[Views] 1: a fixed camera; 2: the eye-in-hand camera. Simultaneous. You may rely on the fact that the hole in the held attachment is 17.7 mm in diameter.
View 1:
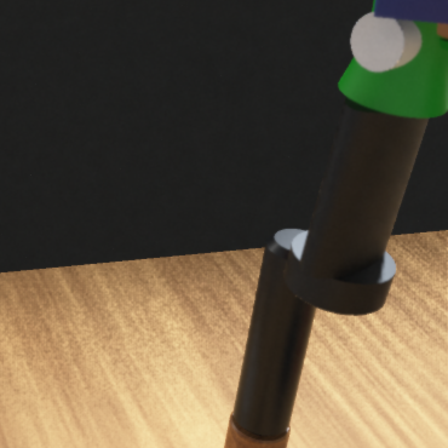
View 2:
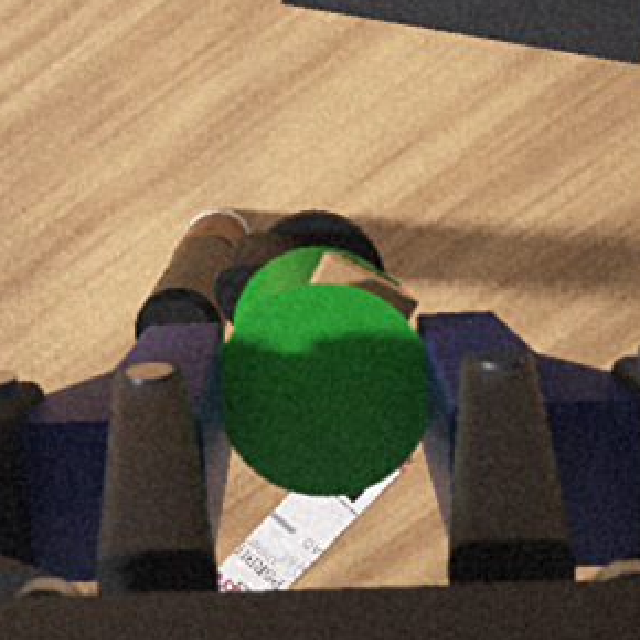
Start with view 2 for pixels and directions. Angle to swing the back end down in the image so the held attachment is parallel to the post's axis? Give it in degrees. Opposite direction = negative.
3
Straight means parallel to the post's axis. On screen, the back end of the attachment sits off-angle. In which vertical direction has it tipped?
Up
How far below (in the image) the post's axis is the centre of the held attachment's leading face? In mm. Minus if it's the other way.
-12.0
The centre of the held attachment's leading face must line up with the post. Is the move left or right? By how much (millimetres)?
Left, 26.1 mm
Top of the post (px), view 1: (298, 240)
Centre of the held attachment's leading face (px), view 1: (333, 286)
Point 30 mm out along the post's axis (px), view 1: (319, 140)
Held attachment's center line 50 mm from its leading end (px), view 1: (390, 100)
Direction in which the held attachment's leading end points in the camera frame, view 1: [-0.12, 0.86, 0.50]
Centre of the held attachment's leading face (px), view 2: (314, 277)
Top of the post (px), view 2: (177, 334)
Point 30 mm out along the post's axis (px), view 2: (156, 380)
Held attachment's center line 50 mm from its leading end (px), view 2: (318, 331)
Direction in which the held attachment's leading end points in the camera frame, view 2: [0.05, -0.07, 1.00]
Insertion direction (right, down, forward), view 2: [0.05, -0.13, 0.99]
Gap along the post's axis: 3.2 mm
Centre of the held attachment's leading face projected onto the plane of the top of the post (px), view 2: (314, 273)
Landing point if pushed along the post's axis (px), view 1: (331, 297)
